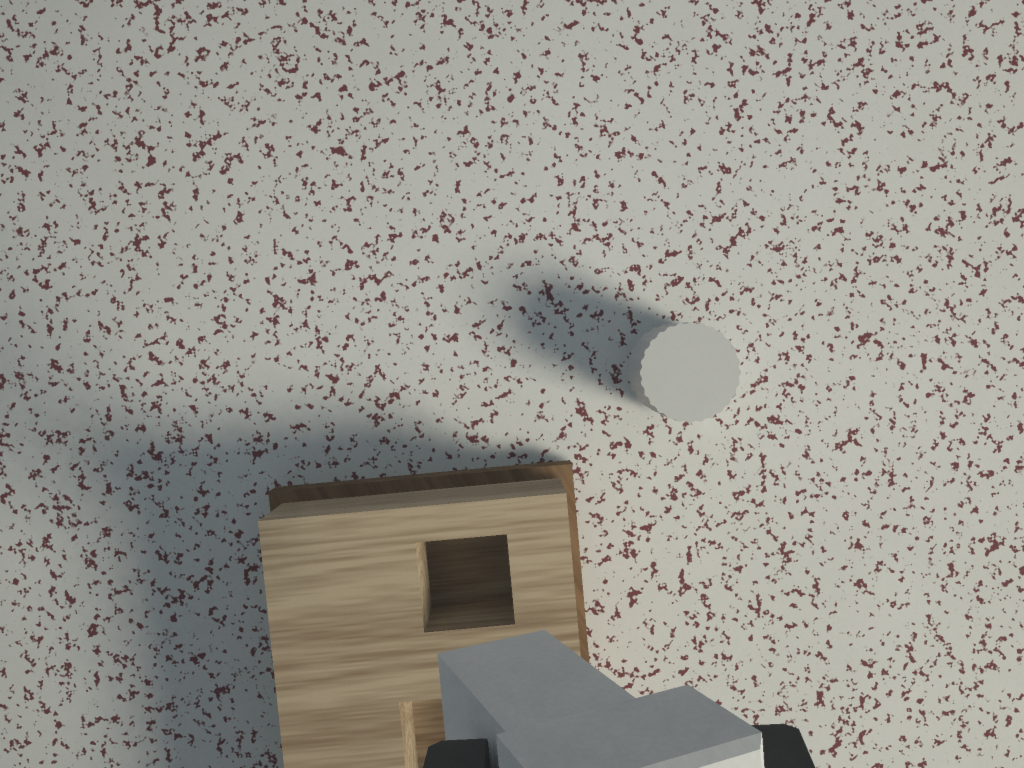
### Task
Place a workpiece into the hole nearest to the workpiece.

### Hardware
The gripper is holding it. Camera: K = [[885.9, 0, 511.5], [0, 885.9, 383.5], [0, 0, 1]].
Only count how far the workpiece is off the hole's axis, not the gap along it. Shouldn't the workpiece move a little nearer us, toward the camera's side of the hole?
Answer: Yes

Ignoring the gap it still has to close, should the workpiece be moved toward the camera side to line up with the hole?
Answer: Yes

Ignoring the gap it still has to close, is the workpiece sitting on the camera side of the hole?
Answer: No

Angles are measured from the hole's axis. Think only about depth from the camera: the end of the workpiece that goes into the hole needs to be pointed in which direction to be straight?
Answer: Toward the camera

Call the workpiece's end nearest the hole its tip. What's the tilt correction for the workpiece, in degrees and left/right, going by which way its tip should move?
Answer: 20° right

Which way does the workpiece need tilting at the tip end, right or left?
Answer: Right

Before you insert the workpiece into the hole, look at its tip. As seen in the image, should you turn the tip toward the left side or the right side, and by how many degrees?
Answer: The right side, 20 degrees

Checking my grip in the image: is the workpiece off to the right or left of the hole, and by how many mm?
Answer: Right, 6.4 mm
